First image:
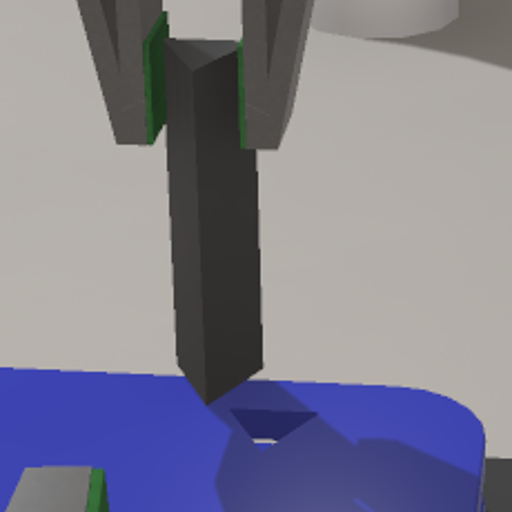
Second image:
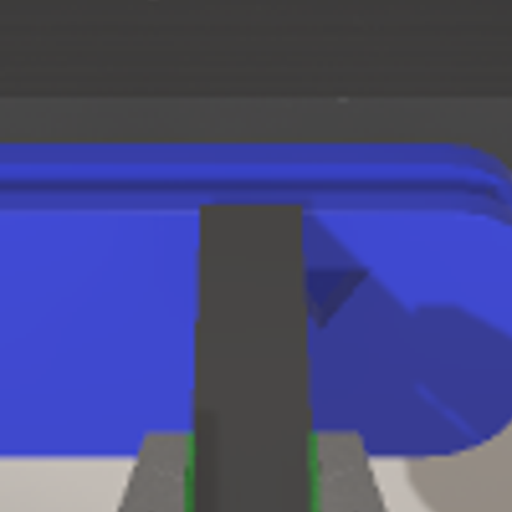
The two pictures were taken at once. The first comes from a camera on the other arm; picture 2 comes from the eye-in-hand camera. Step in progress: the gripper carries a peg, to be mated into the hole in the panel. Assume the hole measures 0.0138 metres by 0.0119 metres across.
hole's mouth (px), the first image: (270, 423)
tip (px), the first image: (215, 379)
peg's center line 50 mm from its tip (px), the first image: (203, 73)
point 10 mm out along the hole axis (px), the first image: (268, 362)
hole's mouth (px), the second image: (322, 289)
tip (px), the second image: (250, 226)
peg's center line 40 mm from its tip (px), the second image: (252, 462)
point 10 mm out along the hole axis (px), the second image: (325, 338)
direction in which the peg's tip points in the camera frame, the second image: [-0.01, -0.66, 0.75]
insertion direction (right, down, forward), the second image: [0.00, -0.63, 0.78]
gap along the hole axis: 0.0005 m
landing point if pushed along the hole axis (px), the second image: (250, 224)
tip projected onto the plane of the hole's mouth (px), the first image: (215, 382)
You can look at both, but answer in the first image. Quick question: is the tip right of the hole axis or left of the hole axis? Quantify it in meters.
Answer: left, 0.0078 m
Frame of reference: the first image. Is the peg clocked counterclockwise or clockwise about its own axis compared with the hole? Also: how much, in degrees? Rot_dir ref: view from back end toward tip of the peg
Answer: 0 deg
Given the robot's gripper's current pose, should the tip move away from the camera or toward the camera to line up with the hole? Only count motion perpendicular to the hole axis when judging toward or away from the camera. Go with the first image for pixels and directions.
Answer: toward
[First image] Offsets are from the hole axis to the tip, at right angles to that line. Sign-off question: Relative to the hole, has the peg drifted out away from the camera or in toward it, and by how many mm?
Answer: Out away from the camera, 13.2 mm
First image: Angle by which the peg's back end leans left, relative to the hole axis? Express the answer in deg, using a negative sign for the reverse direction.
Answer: 0
